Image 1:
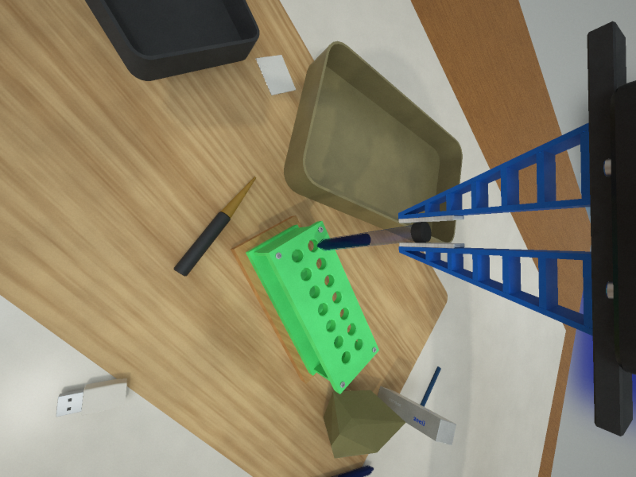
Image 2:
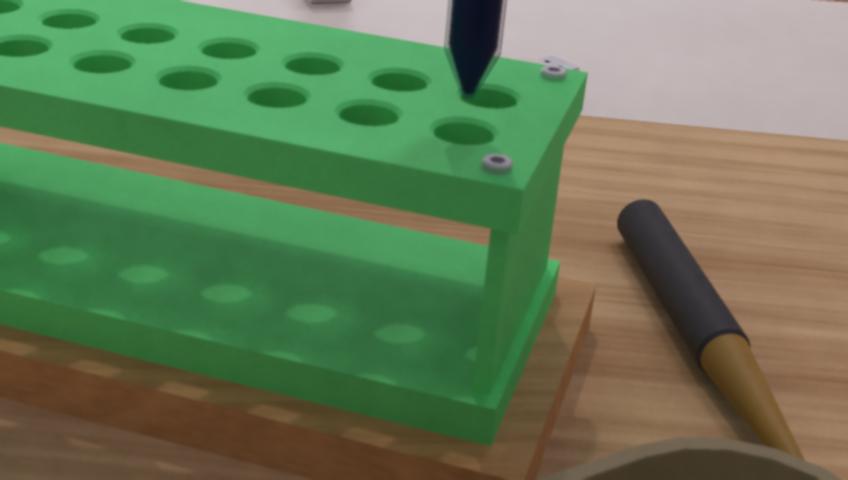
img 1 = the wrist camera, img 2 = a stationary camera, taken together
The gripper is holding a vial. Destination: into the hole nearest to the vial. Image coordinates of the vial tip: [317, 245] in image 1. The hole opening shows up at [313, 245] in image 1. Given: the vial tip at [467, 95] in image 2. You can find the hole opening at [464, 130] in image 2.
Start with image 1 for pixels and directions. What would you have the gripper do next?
Tilt the vial's tail end 4° toward the bottom of the picture and 4° toward the viewer, pivoting on its tip. Then guide it straight in.
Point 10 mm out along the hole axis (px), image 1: [321, 245]
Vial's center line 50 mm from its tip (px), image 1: [366, 239]
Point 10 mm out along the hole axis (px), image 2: [469, 72]
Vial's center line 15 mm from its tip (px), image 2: [476, 9]
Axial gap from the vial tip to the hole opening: 6.0 mm
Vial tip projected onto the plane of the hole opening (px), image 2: [464, 130]
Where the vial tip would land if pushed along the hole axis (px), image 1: [313, 245]
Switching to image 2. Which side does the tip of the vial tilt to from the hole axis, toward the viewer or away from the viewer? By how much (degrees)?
Away, 5°
